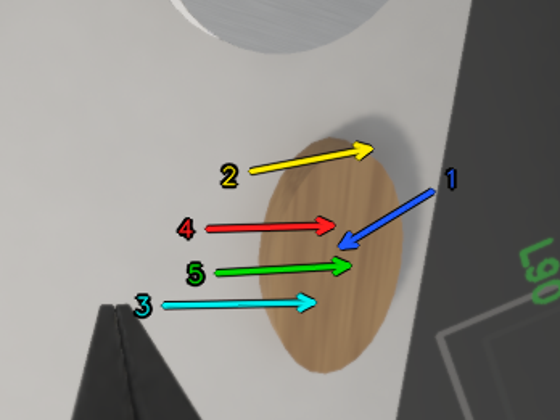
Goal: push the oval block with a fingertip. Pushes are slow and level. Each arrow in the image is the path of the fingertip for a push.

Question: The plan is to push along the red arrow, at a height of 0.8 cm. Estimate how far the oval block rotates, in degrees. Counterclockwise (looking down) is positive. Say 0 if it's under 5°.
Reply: -23
